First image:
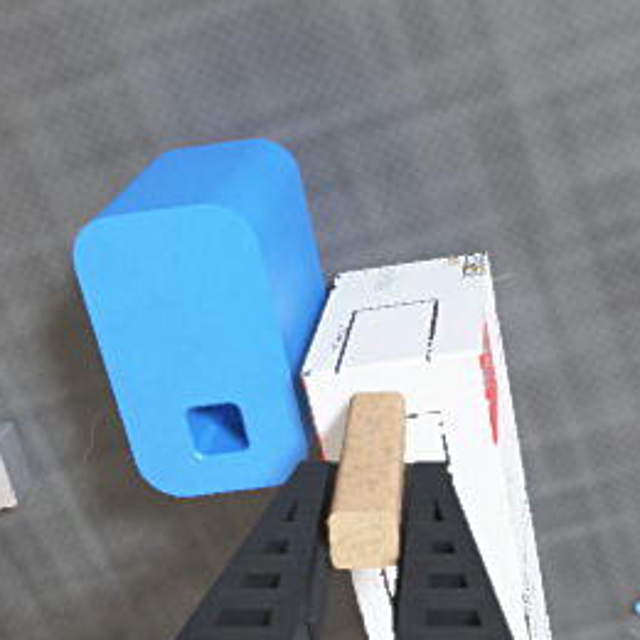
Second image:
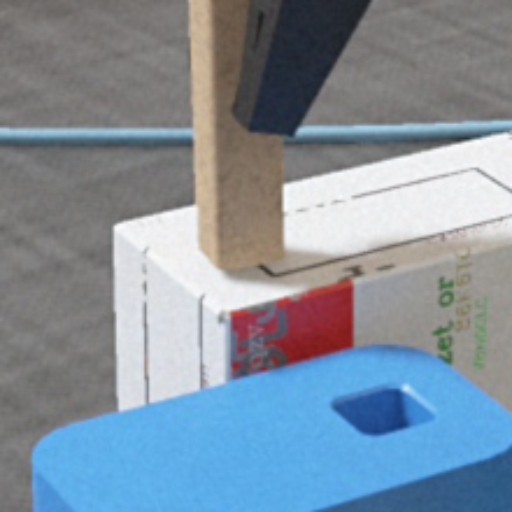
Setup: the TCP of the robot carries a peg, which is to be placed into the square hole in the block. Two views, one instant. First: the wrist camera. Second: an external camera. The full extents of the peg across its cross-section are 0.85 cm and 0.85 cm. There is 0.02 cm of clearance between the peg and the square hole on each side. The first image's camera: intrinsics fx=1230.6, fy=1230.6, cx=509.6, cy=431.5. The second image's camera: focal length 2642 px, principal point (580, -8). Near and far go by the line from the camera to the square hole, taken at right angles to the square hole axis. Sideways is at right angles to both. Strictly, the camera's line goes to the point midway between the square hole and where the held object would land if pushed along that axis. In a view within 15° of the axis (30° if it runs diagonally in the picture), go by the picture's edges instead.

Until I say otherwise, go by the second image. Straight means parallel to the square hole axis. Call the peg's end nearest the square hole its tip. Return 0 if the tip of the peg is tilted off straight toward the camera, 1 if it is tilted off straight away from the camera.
0
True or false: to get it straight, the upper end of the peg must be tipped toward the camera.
True
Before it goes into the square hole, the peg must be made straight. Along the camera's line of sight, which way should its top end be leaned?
Toward the camera
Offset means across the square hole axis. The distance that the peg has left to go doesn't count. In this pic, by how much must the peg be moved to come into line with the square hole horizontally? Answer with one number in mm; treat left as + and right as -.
-15.9 mm
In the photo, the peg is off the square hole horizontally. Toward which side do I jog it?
The right side
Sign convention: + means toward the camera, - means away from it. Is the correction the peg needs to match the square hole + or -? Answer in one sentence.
The correction is +.
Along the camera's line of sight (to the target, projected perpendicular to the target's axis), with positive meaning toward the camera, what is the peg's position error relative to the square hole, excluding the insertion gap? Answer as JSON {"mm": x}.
{"mm": -23.2}
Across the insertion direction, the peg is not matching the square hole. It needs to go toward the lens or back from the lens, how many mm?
Toward the lens, 23.2 mm.
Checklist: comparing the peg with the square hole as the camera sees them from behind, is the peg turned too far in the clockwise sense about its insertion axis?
Yes
